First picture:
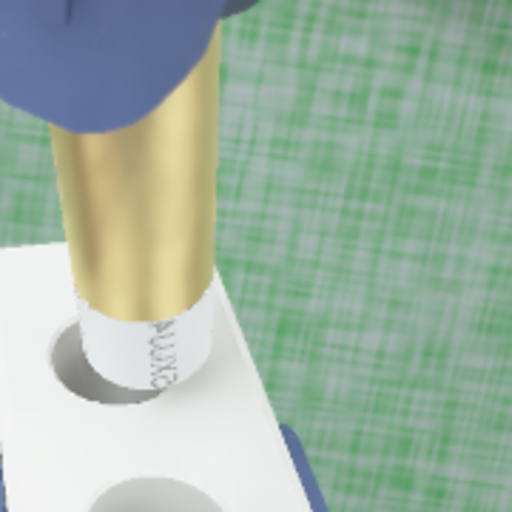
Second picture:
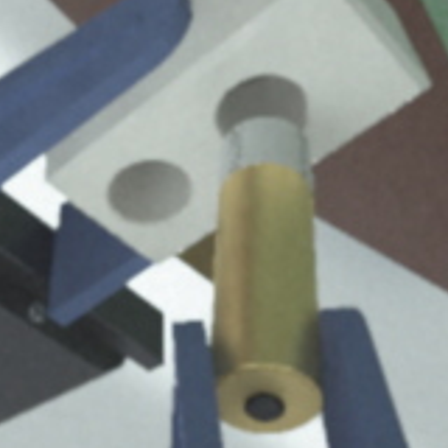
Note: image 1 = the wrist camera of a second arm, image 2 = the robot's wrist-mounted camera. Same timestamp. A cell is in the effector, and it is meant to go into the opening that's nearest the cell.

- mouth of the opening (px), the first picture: [114, 354]
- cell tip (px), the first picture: [146, 338]
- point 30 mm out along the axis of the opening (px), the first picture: [125, 134]
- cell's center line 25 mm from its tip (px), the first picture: [135, 171]
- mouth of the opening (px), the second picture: [262, 114]
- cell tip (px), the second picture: [265, 151]
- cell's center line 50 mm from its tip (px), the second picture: [264, 403]
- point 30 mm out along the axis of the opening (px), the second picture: [296, 242]
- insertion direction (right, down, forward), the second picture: [-0.05, -0.69, 0.72]
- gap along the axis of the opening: 4.8 mm
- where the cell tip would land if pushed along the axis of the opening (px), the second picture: [260, 133]
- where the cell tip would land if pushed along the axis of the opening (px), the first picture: [144, 367]

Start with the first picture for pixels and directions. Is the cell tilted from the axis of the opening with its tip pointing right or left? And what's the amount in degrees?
right, 5.2 degrees

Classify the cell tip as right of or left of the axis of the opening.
right

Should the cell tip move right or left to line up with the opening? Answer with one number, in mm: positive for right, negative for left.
-3.5

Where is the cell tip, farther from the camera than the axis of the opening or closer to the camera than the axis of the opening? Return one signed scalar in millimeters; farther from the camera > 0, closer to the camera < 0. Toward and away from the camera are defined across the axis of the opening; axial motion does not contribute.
-1.9

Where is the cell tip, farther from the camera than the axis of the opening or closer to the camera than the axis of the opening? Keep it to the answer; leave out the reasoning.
closer

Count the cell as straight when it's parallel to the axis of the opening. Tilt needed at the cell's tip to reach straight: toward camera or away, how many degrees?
Toward, 7.8°

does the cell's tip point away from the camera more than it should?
yes

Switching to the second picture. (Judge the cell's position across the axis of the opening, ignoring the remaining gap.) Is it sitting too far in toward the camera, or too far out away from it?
Too far out away from it

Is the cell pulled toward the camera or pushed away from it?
pushed
